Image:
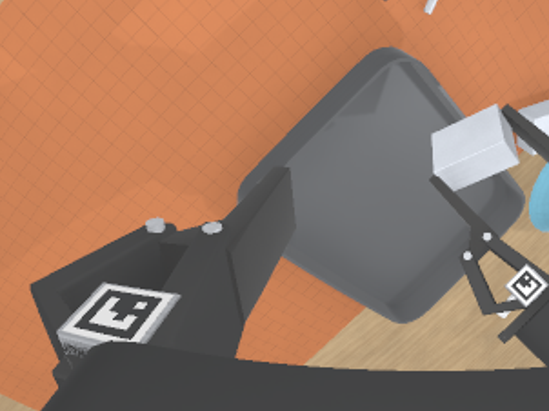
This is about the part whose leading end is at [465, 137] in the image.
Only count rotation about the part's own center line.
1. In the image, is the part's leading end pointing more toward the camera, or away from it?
toward
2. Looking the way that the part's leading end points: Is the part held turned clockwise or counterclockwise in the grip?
counterclockwise
